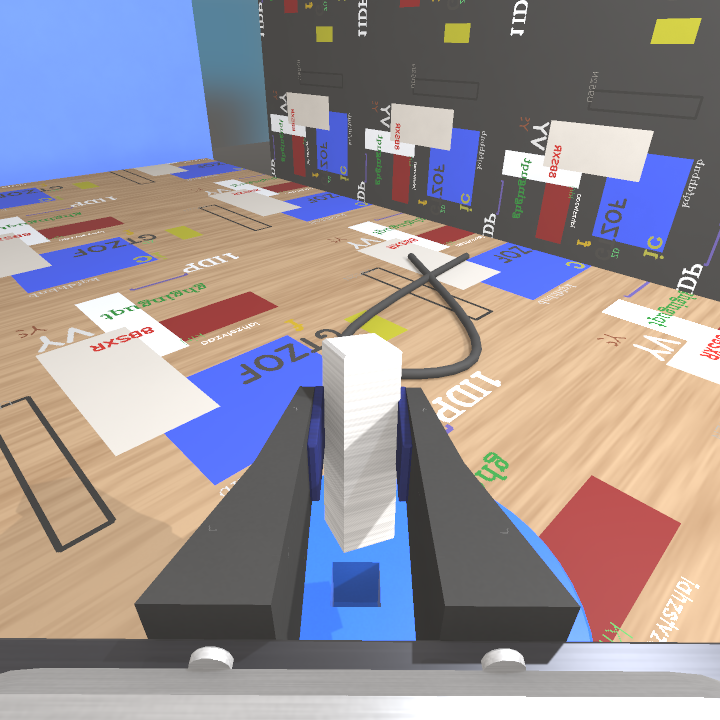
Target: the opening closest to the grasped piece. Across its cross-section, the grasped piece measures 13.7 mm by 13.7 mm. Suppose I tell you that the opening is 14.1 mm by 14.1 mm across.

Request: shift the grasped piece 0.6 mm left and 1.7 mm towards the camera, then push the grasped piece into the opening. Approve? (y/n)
No. That move goes the wrong way. Tilt the grasped piece's back end 12° towards the camera, pivoting on its tip. Roll it 24° clockwise, as seen from its back end. Shift the grasped piece 0.6 mm left and 1.7 mm away from the camera. Then guide it straight in.
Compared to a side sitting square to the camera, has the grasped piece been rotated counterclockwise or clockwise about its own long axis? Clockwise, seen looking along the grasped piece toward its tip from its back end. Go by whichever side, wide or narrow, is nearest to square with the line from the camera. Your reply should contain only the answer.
counterclockwise
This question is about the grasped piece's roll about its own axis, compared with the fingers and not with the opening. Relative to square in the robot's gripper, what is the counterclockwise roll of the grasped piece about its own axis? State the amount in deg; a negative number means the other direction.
24
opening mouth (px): [355, 583]
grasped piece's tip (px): [358, 530]
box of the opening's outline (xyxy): [329, 561, 380, 607]
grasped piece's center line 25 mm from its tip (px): [359, 445]
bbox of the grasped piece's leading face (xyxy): [327, 510, 390, 552]
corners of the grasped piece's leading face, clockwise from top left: [327, 522], [369, 510], [390, 539], [345, 552]
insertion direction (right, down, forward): [-0.01, 0.85, 0.53]
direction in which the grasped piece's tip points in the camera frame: [-0.02, 0.94, 0.34]
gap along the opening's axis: 25.2 mm
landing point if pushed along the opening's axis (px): [357, 589]
